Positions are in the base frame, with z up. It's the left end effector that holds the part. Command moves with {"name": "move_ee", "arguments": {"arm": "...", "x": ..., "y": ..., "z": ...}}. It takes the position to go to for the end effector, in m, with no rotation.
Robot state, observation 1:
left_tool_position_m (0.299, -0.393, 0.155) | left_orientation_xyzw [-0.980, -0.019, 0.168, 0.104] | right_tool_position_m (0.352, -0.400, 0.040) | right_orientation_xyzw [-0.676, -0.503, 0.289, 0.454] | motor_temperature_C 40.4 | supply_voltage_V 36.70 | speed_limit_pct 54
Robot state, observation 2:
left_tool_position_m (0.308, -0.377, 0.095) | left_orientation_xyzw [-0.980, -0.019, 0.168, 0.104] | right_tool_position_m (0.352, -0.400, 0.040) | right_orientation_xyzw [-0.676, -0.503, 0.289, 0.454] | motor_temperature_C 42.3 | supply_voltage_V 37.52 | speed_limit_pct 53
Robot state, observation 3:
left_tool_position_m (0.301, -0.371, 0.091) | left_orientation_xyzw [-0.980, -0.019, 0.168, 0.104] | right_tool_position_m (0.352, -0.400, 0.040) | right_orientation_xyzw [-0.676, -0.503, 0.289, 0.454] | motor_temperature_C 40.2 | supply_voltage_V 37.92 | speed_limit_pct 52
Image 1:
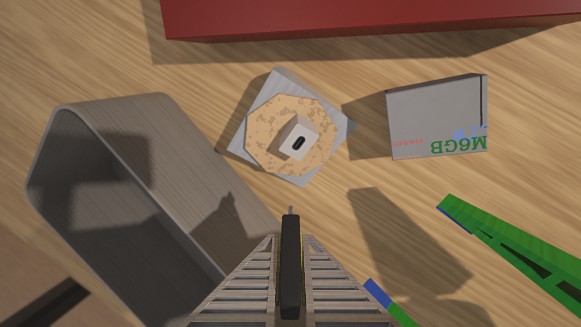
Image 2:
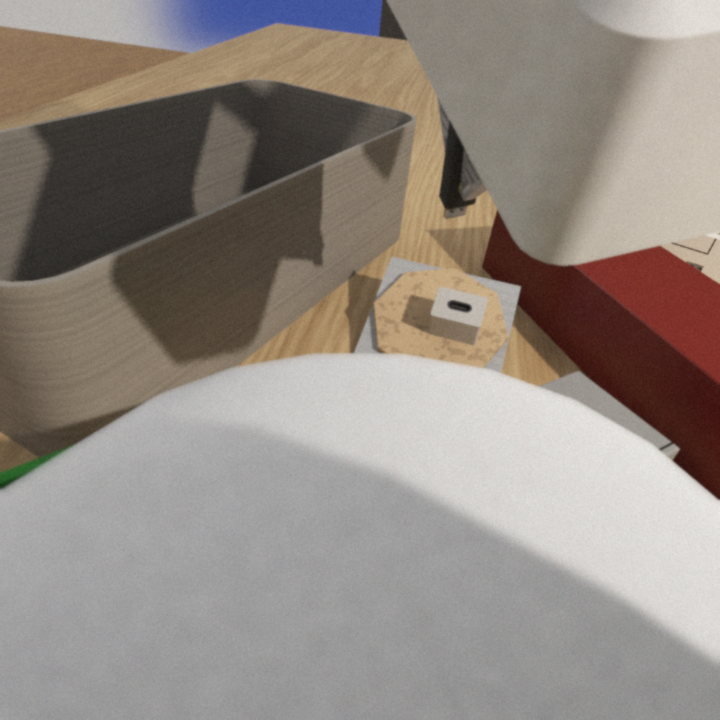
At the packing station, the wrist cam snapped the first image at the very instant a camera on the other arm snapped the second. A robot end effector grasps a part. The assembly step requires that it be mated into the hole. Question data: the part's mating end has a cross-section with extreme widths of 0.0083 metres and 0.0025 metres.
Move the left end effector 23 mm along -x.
{"name": "move_ee", "arguments": {"arm": "left", "x": 0.278, "y": -0.371, "z": 0.091}}
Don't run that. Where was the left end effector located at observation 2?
(0.308, -0.377, 0.095)
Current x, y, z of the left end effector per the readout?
(0.301, -0.371, 0.091)
